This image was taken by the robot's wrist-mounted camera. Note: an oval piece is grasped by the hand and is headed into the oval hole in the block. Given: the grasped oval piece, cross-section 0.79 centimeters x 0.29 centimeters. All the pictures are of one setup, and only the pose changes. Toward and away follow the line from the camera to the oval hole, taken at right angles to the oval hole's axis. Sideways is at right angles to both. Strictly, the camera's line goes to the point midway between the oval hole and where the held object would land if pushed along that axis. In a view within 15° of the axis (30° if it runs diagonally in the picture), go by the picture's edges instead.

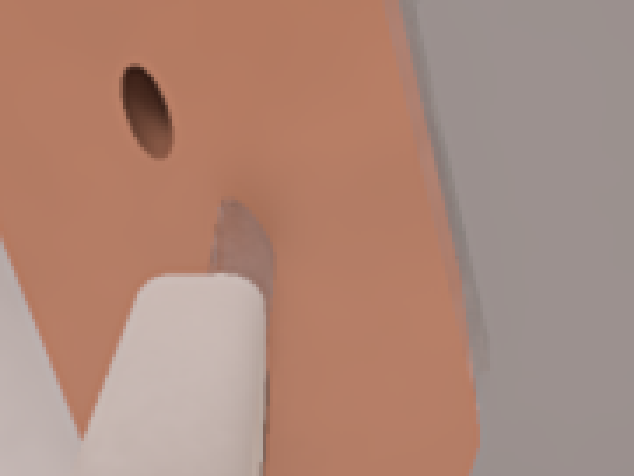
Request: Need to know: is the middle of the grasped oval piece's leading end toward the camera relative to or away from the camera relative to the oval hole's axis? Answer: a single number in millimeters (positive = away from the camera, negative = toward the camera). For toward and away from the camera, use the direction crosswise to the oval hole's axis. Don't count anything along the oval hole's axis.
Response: 8.8
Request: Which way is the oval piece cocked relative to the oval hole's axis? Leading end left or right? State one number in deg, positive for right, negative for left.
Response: 1

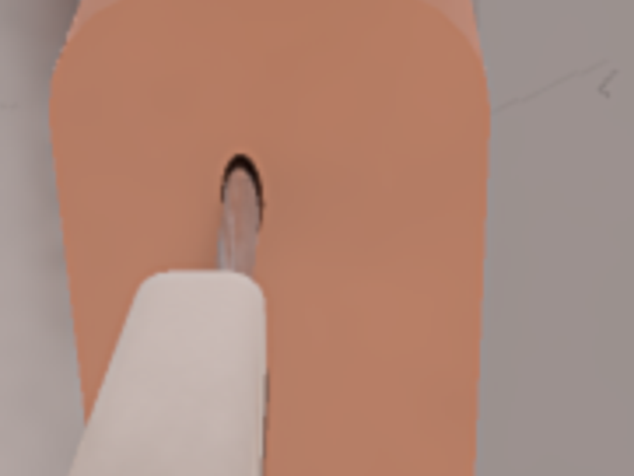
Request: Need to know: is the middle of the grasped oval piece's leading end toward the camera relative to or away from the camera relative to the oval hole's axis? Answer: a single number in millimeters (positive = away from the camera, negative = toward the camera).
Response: 0.0
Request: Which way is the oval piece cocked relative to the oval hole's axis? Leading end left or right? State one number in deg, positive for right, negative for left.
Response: 0

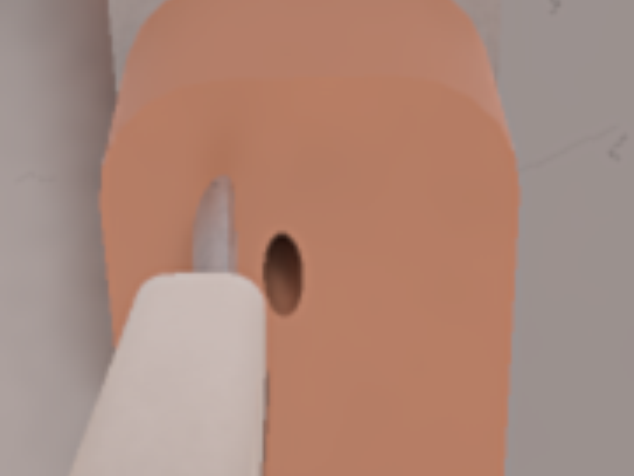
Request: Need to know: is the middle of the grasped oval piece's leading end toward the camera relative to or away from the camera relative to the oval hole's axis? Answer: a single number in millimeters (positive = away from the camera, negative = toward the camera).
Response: -7.9
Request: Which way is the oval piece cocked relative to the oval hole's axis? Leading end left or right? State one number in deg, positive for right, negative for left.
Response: -3

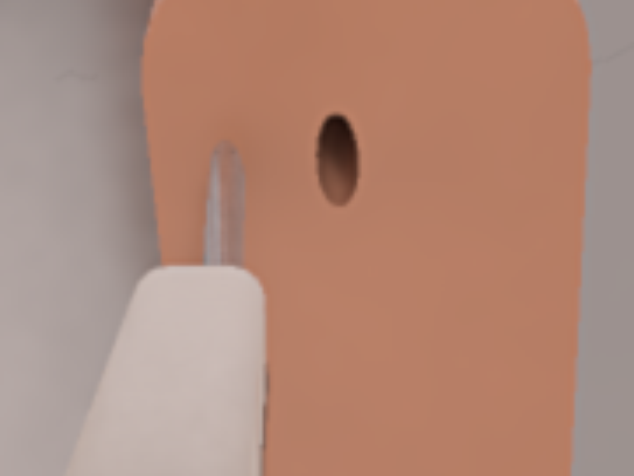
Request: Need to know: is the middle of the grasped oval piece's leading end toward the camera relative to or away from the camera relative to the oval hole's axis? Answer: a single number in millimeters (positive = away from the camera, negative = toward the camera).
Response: 1.6
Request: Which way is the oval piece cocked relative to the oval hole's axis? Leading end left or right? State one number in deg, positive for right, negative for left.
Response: -2

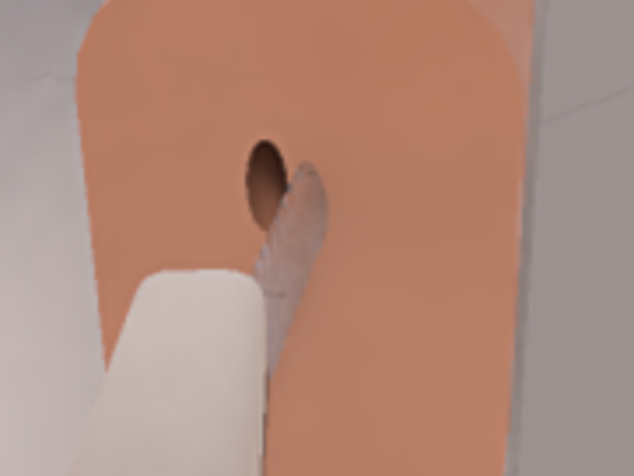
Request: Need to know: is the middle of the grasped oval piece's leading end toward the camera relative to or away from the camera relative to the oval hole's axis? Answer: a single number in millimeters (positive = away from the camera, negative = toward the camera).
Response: 0.0
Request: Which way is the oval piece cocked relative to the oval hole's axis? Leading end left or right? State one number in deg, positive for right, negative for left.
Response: 2

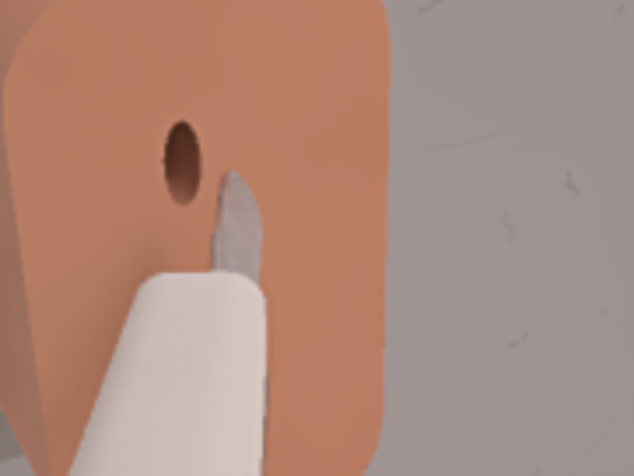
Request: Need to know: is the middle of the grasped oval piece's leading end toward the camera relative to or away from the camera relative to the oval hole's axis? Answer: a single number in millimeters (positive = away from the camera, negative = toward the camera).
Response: -1.0
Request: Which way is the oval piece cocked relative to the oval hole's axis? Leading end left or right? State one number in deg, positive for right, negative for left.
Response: 19

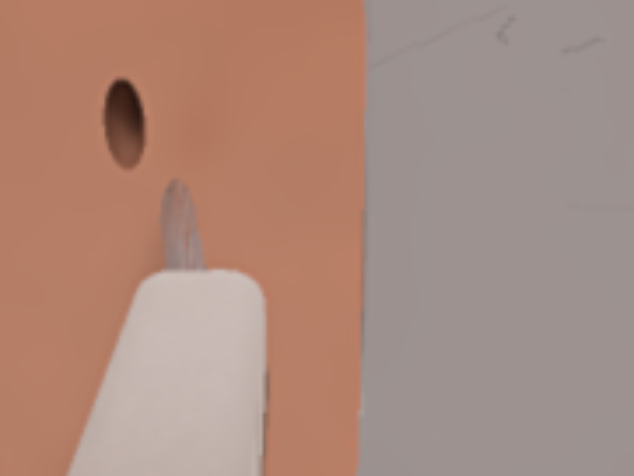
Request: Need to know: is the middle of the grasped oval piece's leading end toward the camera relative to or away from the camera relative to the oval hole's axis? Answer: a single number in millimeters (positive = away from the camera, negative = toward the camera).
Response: 3.8
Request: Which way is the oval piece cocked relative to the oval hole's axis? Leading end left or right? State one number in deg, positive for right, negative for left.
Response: -9

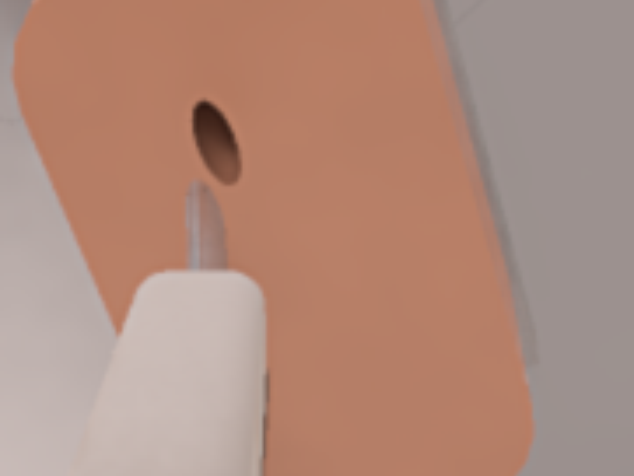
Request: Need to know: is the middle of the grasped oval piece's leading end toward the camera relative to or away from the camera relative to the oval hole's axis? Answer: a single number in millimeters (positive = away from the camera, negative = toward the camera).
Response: 1.9
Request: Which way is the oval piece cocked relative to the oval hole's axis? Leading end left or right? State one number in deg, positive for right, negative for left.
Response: -5
